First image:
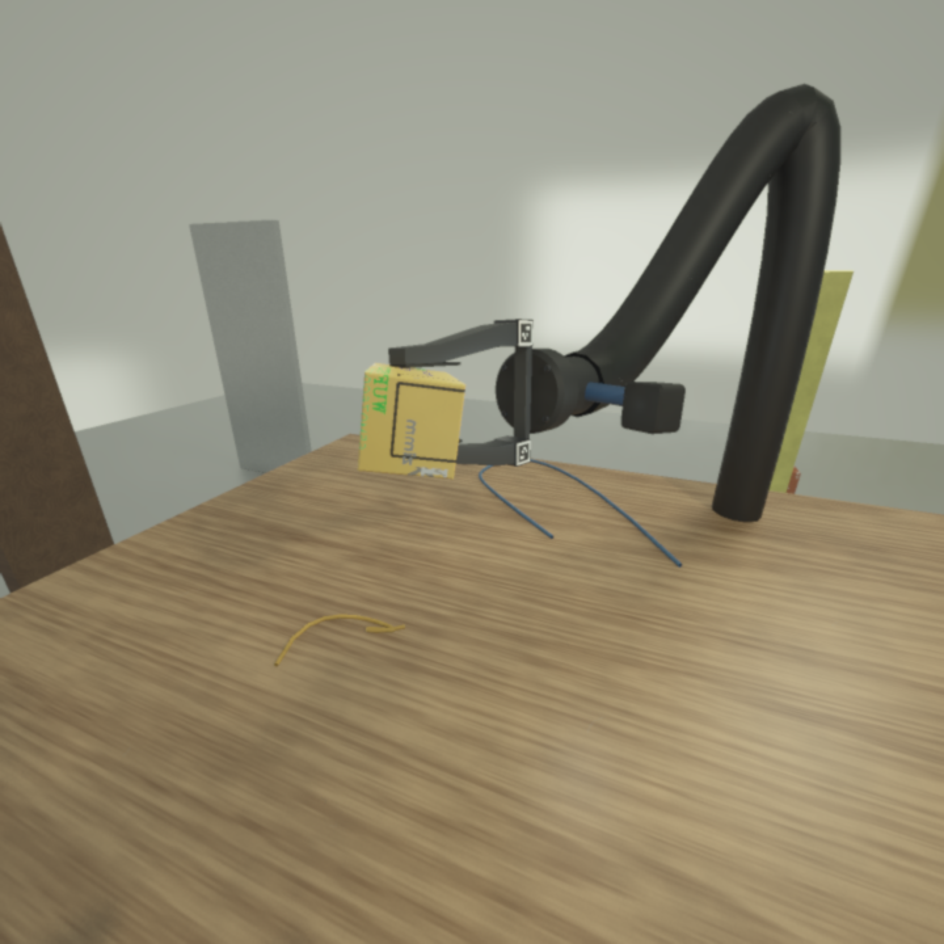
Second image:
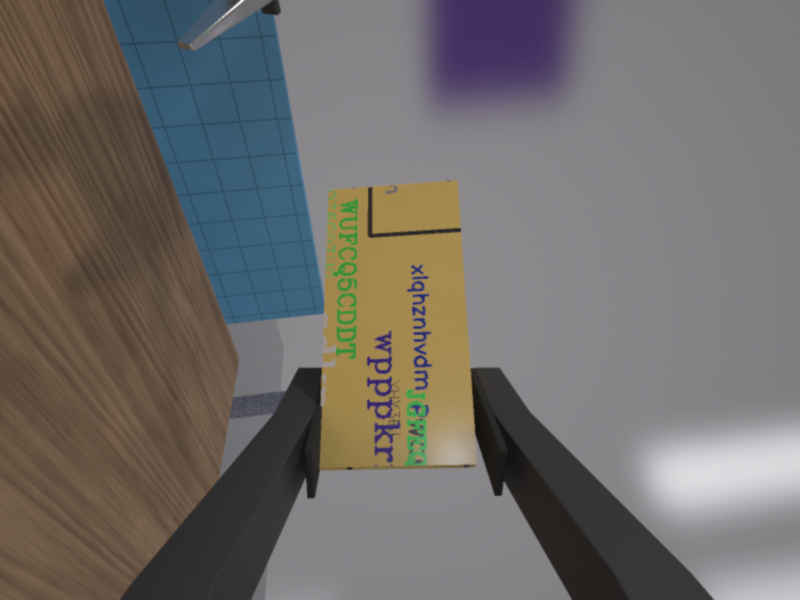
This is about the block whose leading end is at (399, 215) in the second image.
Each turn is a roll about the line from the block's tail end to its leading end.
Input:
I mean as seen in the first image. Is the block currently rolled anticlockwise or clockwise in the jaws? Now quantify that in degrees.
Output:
Clockwise, 9°

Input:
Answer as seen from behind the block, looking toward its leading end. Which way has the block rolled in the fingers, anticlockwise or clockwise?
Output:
Anticlockwise

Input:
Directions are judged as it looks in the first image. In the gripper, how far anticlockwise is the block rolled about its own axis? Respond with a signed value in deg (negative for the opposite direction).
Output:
-9

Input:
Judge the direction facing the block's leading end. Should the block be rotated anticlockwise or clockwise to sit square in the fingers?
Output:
Anticlockwise
